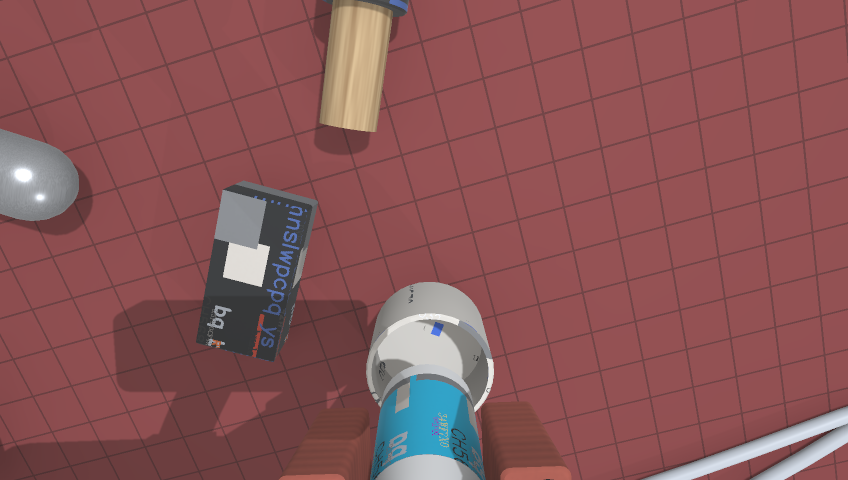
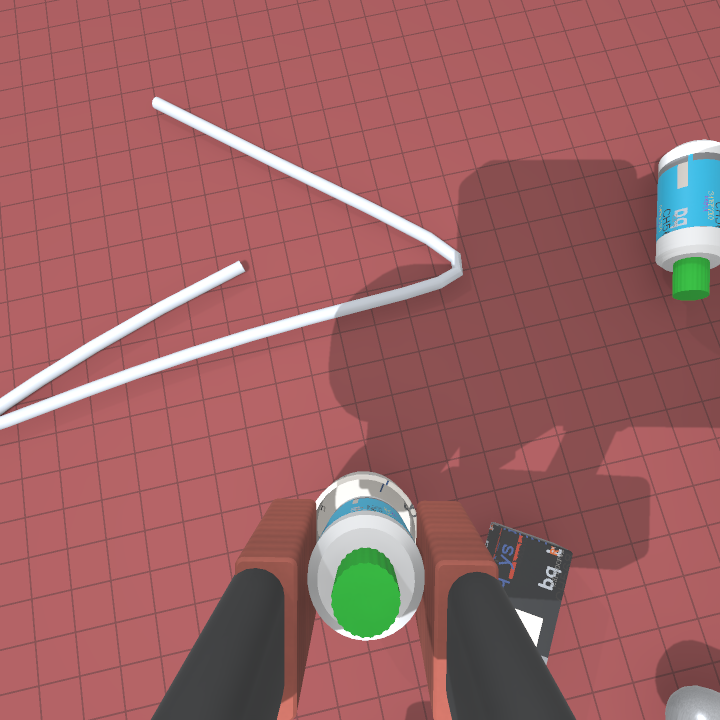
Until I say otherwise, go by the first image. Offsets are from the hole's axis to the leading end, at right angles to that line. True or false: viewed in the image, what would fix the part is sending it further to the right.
True
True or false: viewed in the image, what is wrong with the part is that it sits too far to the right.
False
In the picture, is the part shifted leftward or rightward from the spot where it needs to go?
It's shifted leftward.
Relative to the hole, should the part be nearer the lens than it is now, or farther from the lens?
Nearer
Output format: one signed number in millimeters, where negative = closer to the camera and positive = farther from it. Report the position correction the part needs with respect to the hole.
-0.9
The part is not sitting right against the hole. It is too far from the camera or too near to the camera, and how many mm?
Too far from the camera, by 0.9 mm.
